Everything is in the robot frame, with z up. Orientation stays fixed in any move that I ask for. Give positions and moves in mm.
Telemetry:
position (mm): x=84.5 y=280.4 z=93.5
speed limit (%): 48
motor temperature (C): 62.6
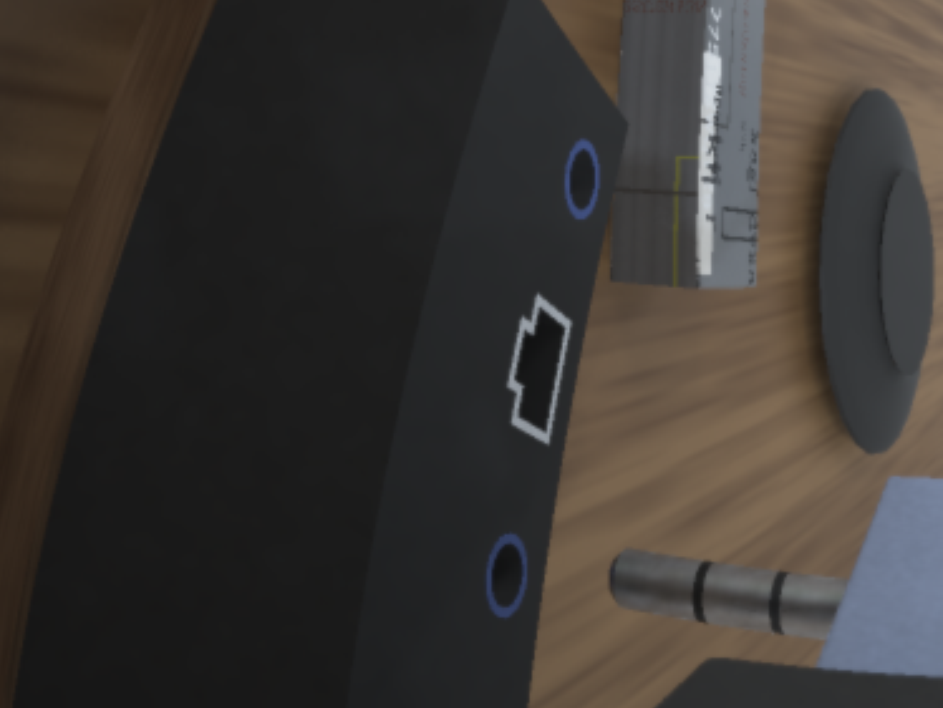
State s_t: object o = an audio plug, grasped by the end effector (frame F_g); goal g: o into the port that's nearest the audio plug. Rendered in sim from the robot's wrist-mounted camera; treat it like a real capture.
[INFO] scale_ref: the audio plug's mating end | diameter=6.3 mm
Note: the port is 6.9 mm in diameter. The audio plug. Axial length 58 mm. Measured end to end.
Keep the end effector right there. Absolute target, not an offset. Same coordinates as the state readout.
x=84.5 y=280.4 z=93.5
